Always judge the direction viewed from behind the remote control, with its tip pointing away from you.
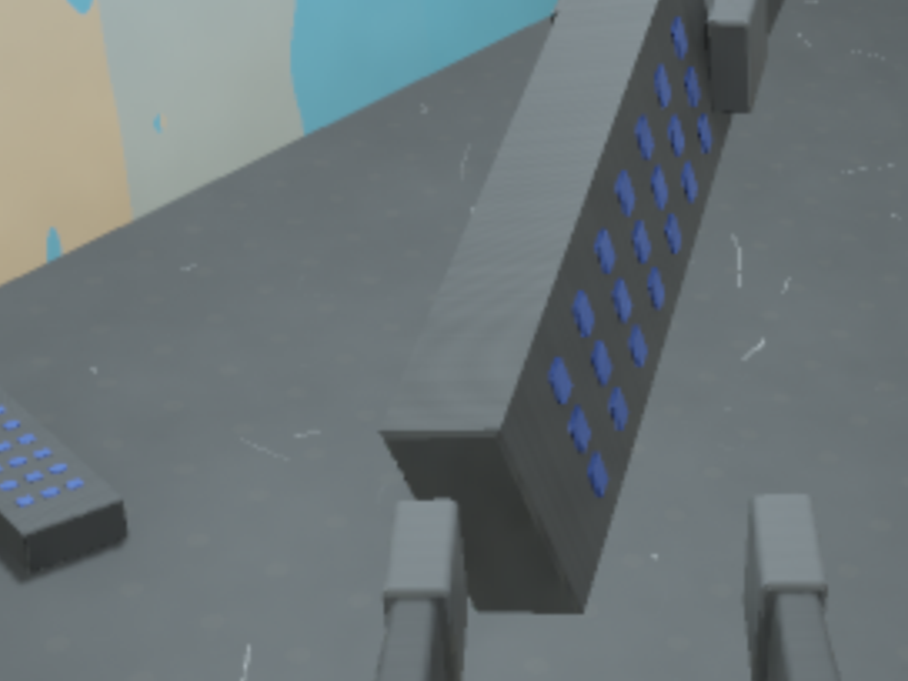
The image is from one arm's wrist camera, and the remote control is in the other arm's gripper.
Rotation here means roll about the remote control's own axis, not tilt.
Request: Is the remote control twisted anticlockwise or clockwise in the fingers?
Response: Clockwise
